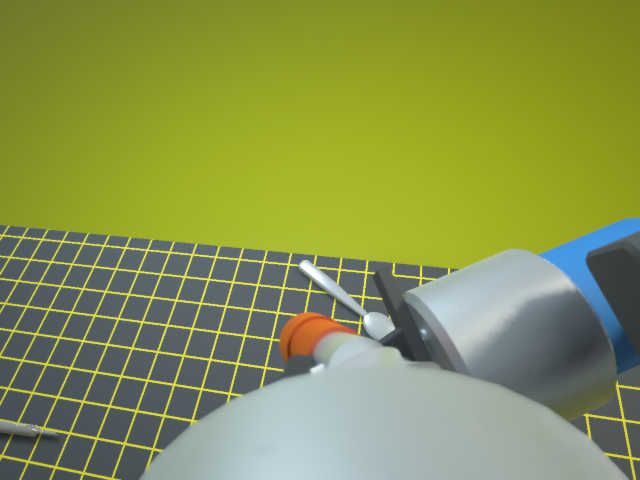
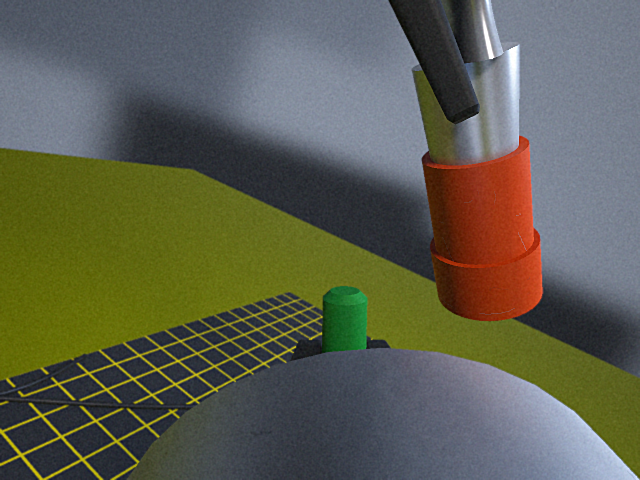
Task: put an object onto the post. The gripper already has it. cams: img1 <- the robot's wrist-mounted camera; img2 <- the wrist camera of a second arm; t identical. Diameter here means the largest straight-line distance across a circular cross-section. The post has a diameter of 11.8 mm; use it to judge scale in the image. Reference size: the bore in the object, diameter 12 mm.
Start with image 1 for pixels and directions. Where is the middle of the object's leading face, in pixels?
[308, 342]

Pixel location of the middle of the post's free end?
[308, 438]

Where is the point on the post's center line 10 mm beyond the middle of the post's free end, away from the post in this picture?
[306, 445]

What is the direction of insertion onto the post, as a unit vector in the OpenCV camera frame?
[0.05, 0.23, 0.97]

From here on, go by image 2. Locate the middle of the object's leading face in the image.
[487, 291]

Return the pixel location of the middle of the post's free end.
[344, 290]

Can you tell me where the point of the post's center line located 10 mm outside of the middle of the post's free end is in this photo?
[345, 253]

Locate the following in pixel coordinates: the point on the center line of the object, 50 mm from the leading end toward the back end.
[463, 64]

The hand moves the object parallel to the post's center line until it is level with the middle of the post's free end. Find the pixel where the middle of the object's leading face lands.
[486, 307]

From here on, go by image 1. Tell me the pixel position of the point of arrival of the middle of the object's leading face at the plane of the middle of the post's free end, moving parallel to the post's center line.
[308, 342]

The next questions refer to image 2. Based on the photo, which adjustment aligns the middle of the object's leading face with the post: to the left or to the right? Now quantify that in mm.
Left, 34.1 mm

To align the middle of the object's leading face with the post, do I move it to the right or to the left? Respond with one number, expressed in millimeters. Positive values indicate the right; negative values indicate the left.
-34.1

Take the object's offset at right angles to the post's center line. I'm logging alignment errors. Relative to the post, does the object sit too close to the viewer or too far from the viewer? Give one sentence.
It sits too close to the viewer.

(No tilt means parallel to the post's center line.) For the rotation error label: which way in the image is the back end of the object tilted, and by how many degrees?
Left, 11°

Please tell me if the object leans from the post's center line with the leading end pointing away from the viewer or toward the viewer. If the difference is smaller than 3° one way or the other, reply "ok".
Away

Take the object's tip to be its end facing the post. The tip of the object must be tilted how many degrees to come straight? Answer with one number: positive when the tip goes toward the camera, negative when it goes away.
+18°

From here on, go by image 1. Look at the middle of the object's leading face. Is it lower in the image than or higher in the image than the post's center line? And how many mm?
Higher, 34.5 mm

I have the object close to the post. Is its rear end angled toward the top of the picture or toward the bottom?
Bottom
